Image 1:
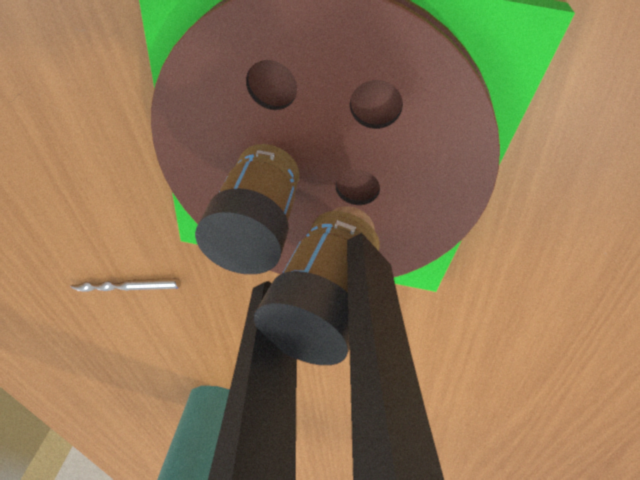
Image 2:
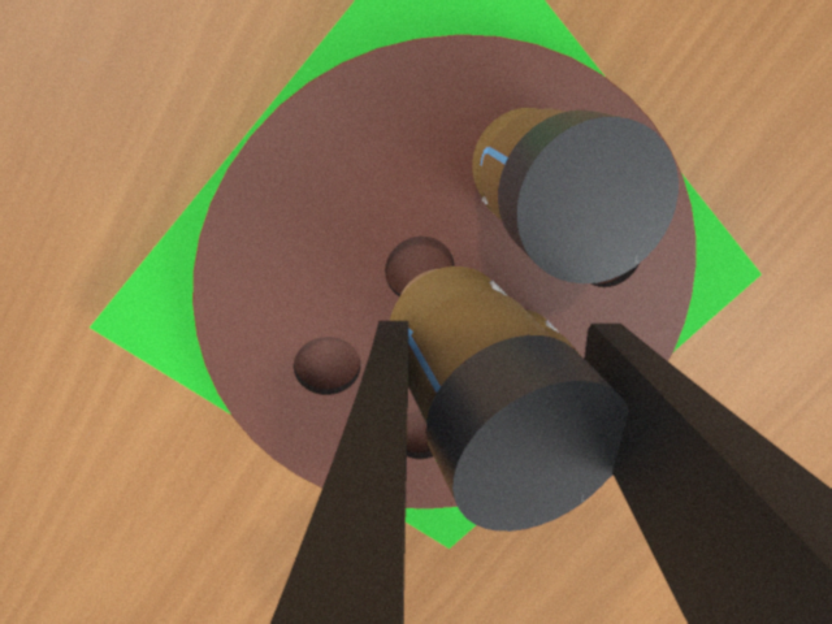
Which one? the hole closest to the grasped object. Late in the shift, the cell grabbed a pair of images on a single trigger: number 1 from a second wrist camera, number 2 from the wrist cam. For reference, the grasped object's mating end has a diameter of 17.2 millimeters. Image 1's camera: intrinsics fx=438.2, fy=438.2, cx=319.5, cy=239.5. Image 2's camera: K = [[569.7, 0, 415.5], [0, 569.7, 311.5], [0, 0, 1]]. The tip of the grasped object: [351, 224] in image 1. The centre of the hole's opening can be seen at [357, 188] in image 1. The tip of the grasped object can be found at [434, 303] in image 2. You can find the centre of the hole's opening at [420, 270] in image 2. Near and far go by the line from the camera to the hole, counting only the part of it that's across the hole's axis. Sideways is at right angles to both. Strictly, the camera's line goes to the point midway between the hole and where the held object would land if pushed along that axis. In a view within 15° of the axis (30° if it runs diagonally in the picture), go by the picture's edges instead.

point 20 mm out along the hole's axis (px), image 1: [351, 223]
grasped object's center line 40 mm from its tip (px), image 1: [310, 313]
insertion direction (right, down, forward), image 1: [0.16, -0.70, 0.70]
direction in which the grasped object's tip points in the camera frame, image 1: [0.35, -0.68, 0.65]
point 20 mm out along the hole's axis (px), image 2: [434, 302]
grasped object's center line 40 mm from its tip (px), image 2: [519, 424]
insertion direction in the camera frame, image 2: [-0.14, -0.41, 0.90]
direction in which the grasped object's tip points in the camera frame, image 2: [-0.31, -0.49, 0.82]
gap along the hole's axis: 20.7 mm
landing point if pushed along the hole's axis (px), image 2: [420, 270]
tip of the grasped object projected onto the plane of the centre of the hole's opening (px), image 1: [357, 188]
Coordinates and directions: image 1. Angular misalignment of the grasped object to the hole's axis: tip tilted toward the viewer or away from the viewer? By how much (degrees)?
toward, 2°
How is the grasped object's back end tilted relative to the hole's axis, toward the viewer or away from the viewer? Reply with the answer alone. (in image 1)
away
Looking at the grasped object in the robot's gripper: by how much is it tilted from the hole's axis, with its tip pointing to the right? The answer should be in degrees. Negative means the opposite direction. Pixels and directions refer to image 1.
11
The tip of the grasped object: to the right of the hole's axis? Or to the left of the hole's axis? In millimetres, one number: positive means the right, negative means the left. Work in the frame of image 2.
0.0
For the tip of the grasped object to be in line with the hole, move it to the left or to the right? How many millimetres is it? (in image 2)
0.0 mm
